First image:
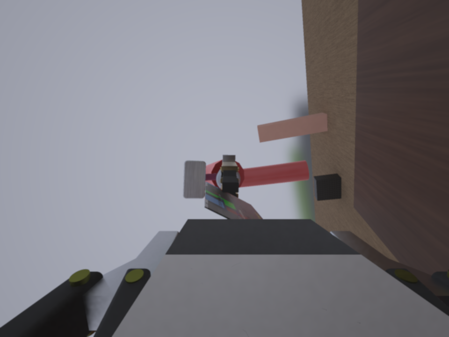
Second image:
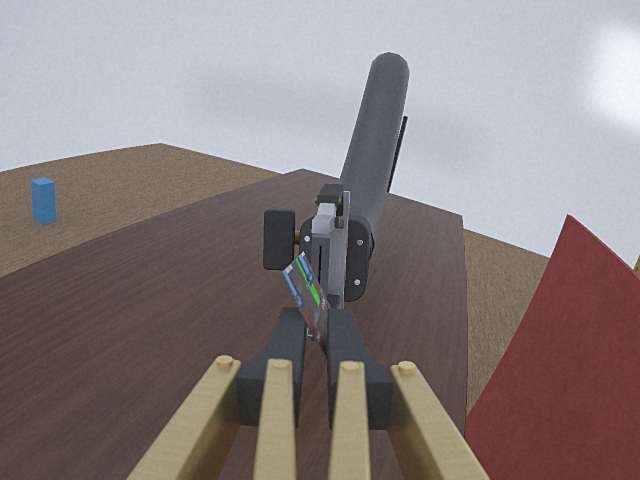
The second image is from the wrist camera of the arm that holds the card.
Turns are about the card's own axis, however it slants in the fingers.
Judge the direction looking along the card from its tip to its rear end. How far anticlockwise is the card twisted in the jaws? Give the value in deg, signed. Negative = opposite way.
-27
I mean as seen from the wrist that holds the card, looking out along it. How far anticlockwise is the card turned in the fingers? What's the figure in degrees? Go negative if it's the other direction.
+27
